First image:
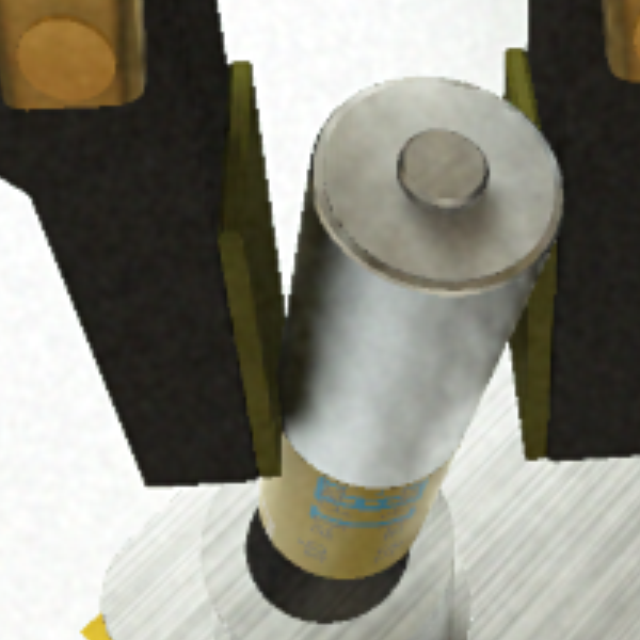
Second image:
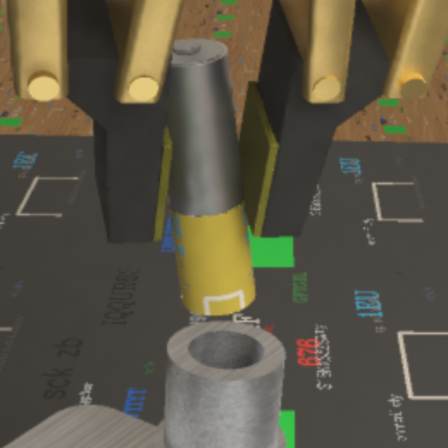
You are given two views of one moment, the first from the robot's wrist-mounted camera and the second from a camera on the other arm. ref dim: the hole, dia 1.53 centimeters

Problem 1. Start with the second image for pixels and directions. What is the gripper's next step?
Swing the gripped battery's rear end 9° right and 2° to the far side, pivoting on its tip. Shift the gripped battery 2.0 mm right. Then guide it straight in.
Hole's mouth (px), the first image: (328, 543)
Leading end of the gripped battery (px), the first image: (342, 500)
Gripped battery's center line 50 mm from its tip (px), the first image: (440, 177)
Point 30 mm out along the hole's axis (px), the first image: (299, 412)
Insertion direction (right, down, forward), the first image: [-0.05, 0.42, 0.90]
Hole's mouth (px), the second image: (226, 349)
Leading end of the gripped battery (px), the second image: (219, 298)
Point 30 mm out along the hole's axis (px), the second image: (235, 212)
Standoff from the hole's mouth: 11.6 mm
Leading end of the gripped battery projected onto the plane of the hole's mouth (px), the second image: (216, 349)
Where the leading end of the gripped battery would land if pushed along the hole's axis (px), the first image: (350, 544)
